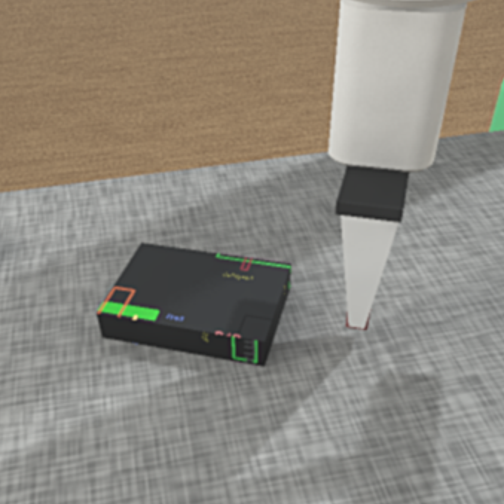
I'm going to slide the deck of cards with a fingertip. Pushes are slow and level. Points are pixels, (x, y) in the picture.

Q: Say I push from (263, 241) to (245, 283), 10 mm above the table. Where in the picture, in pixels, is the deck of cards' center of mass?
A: (198, 300)

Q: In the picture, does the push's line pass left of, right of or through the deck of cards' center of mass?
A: Right of it

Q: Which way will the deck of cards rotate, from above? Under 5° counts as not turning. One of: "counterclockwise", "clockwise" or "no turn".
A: clockwise
